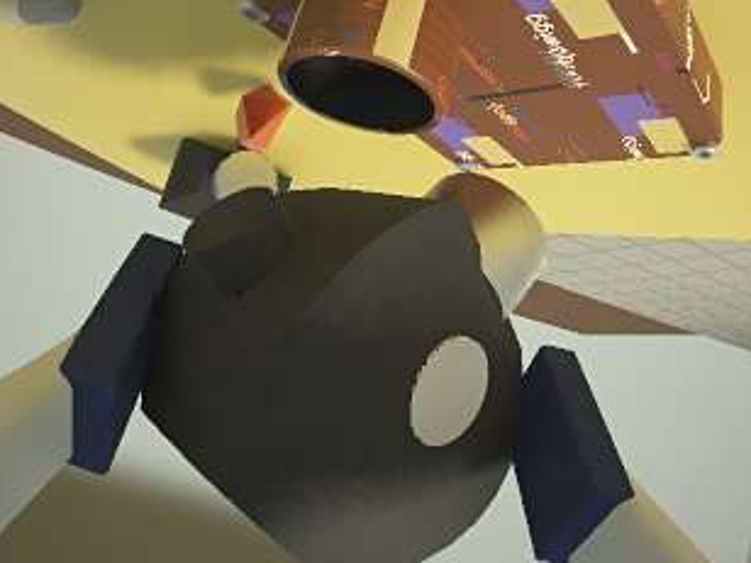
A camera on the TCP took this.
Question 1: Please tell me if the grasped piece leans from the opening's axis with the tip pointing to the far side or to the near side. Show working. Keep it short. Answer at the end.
If it were straight, the grasped piece would be seen about 74° from end-on
It's seen about 55° from end-on
Its back end leans 74 - 55 = 19° to the near side, so its tip points to the far side
Answer: Far side
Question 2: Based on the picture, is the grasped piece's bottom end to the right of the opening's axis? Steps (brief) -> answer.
Tip at [490, 225], opening at [359, 96]
Gap along the axis ≈ 17.3 mm
Pushed straight in, it lands at [505, 143]
Its miss has a component of 153.7 px right
Scale that way ≈ 5.16 px/mm
Offset = 153.7 / 5.16 = 29.8 mm
Answer: Yes
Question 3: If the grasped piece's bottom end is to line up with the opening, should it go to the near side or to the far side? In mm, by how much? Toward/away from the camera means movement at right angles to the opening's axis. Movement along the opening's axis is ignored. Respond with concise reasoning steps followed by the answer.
Tip at [490, 225], opening at [359, 96]
Gap along the axis ≈ 17.3 mm
Pushed straight in, it lands at [505, 143]
Its miss has a component of 12.1 px to the far side
Scale that way ≈ 2.17 px/mm
Offset = 12.1 / 2.17 = 5.6 mm
Answer: Near side, 5.6 mm
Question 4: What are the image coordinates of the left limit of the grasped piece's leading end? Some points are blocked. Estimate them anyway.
[439, 189]
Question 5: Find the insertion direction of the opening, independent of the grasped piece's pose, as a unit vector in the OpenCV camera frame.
[0.24, -0.92, 0.32]
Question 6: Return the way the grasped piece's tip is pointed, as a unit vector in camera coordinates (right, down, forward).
[0.63, -0.57, 0.53]
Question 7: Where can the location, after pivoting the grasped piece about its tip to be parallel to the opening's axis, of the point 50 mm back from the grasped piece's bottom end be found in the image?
[431, 489]
